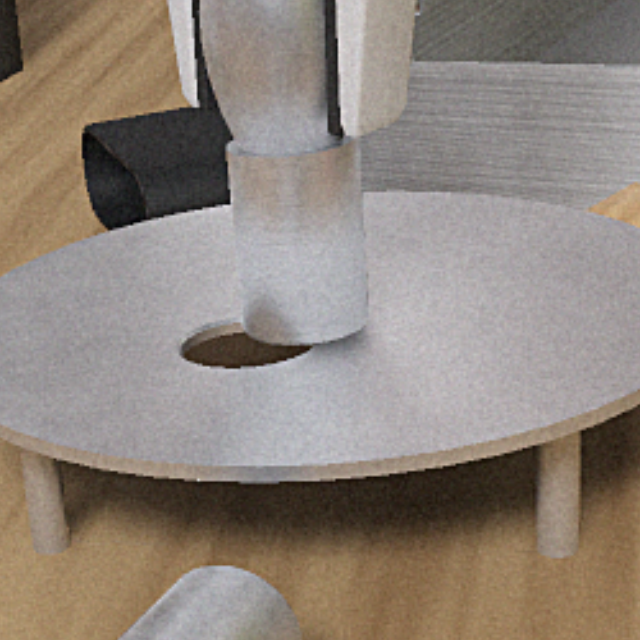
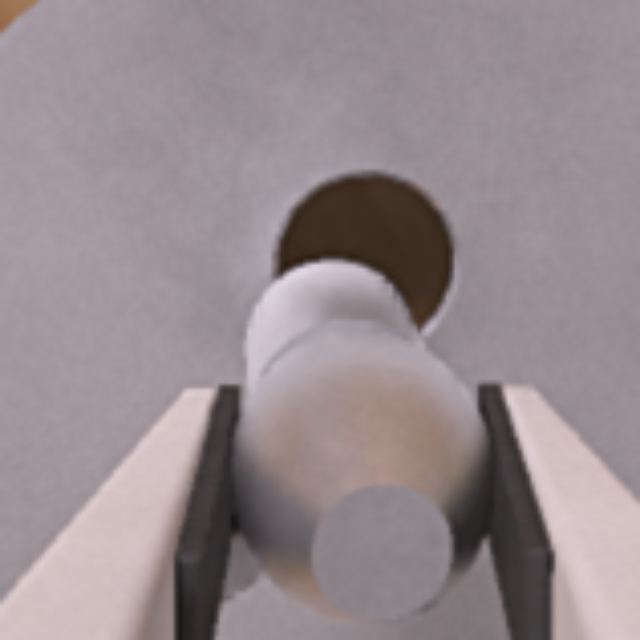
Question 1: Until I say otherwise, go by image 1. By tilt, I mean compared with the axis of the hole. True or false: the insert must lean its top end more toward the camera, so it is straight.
True
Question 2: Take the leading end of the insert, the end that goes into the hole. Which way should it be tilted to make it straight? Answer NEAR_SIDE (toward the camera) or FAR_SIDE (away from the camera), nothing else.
FAR_SIDE
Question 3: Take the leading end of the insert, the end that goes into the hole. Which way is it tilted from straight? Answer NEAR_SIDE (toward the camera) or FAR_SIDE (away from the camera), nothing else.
NEAR_SIDE
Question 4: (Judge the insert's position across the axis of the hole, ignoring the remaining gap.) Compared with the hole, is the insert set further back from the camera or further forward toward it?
Further back
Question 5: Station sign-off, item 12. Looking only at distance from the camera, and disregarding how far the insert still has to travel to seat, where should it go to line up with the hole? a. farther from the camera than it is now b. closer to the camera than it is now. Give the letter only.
b
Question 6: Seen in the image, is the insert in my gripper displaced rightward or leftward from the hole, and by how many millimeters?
Rightward, 7.7 mm
